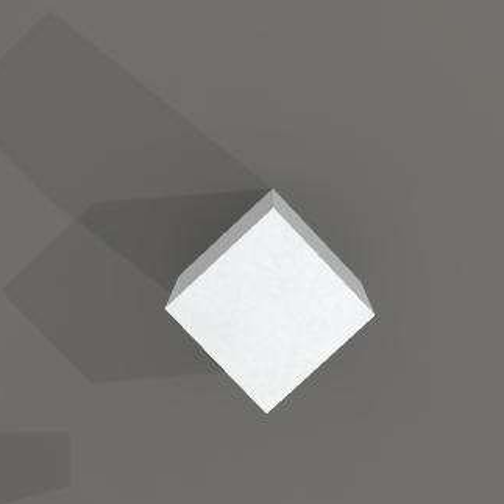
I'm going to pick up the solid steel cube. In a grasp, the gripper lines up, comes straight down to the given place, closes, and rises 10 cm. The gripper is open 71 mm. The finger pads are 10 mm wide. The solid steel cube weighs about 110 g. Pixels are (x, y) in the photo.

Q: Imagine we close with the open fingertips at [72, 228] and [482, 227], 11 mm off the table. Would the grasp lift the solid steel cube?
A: No
